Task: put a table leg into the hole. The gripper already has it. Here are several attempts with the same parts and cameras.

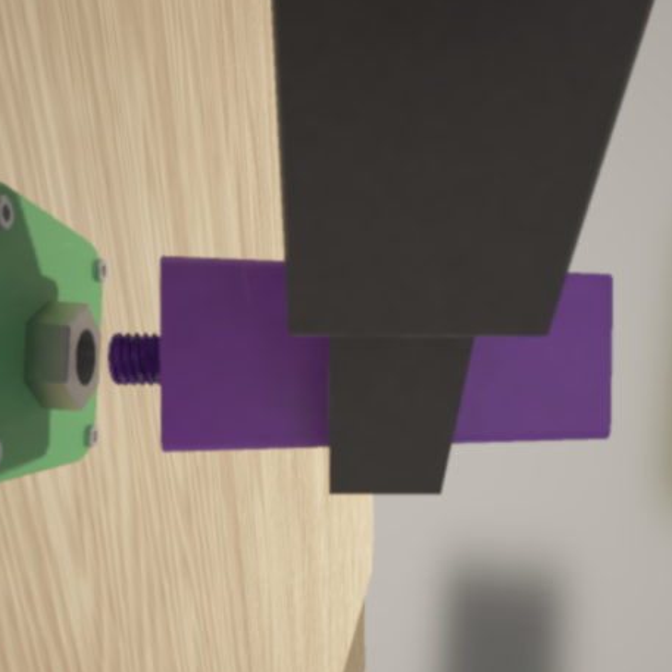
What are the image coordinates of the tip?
(115, 359)
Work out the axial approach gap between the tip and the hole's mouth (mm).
5.4 mm

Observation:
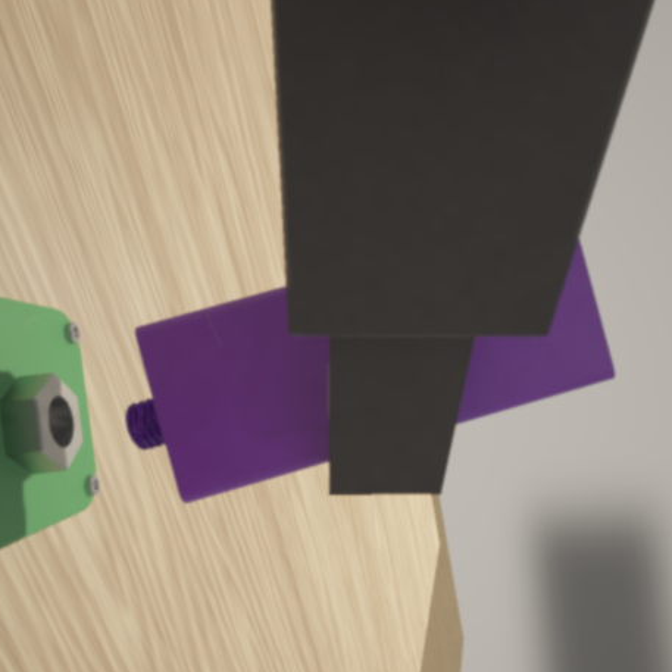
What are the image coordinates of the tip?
(137, 427)
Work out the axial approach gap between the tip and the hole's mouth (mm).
15.4 mm

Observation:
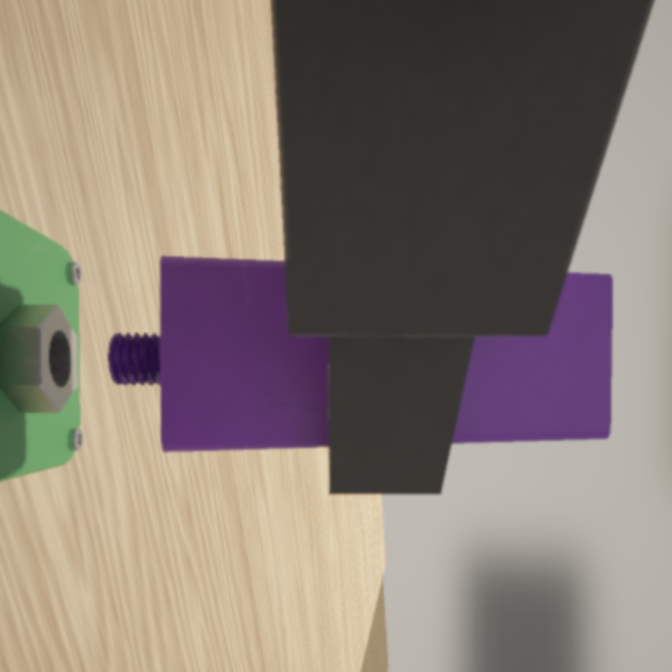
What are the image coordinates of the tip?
(115, 359)
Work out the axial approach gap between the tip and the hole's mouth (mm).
10.1 mm

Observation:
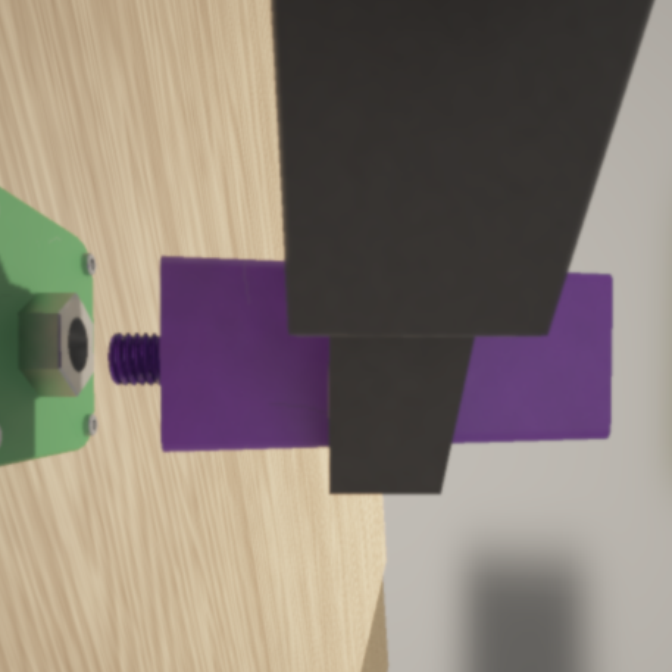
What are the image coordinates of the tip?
(115, 359)
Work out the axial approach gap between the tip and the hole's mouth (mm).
8.5 mm
